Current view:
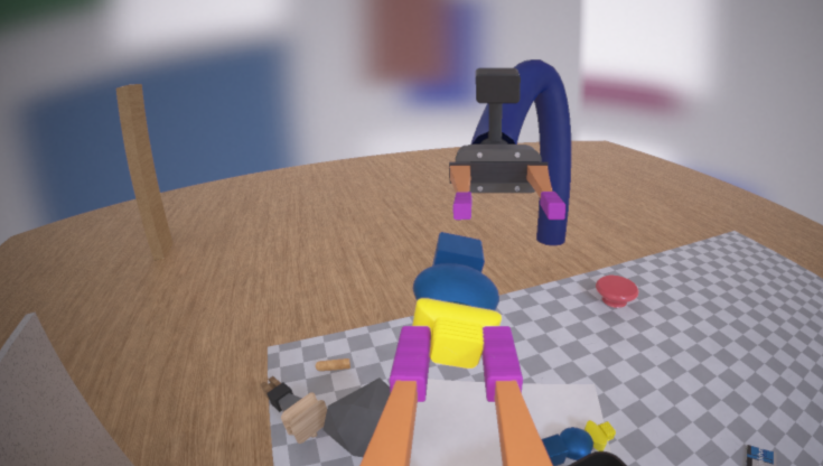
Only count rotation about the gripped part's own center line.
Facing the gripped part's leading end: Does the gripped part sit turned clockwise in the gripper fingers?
no

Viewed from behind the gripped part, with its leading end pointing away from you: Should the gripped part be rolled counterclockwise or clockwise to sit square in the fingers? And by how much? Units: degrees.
counterclockwise, 12.3°

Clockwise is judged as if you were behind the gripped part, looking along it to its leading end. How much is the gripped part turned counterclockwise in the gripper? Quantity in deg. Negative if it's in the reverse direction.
-12.3
